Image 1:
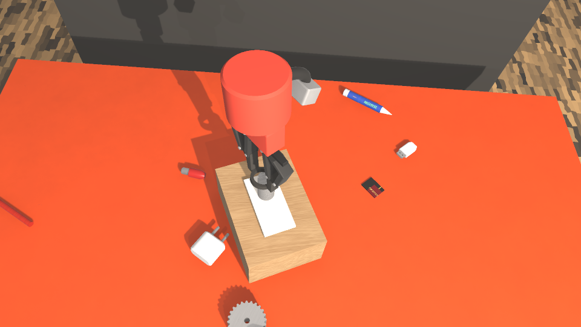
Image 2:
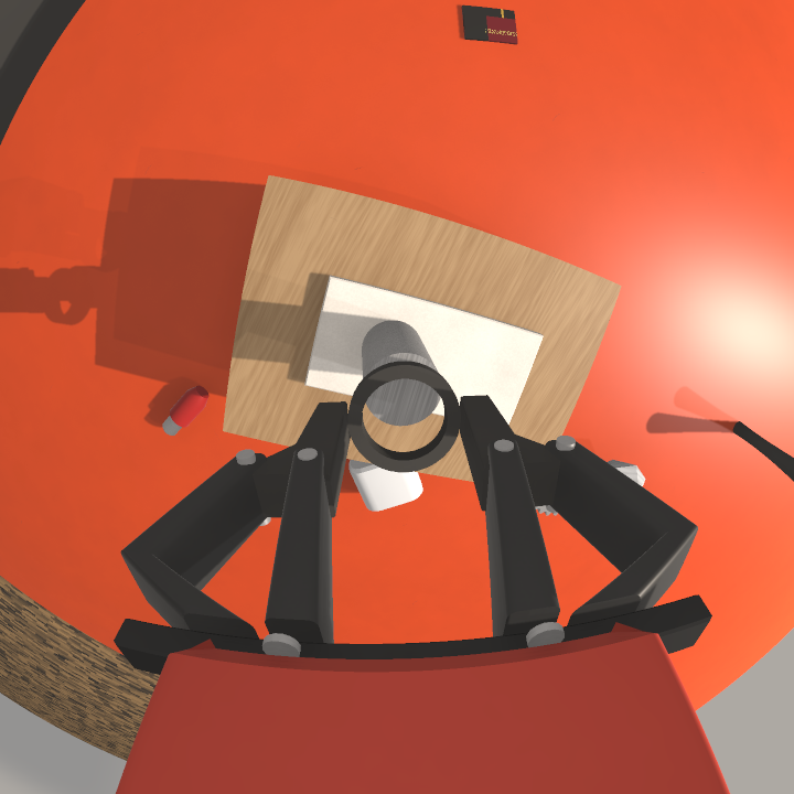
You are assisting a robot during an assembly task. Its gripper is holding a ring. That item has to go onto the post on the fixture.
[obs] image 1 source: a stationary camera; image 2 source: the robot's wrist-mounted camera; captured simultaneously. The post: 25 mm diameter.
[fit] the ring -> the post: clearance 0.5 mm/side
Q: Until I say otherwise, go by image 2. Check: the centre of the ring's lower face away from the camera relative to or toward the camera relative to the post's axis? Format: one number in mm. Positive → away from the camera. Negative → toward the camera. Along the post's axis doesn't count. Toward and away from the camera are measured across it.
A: 7

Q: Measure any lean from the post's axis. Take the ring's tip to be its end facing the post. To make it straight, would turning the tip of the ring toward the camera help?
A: Yes

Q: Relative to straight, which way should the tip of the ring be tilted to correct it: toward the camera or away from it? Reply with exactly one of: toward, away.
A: toward
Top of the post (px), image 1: (266,178)
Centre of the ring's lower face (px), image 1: (262,179)
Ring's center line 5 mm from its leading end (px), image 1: (262,177)
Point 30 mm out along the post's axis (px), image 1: (267,166)
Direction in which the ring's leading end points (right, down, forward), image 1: [-0.14, 0.62, 0.77]
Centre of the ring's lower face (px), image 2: (403,414)
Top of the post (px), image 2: (403,390)
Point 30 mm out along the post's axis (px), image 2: (415,436)
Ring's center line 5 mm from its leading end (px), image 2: (404,419)
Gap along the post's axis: 3 mm
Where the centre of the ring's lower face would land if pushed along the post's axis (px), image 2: (402,410)
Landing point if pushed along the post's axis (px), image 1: (262,180)

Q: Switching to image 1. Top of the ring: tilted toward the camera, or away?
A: Away

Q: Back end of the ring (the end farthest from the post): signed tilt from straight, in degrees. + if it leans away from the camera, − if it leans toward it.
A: 7°
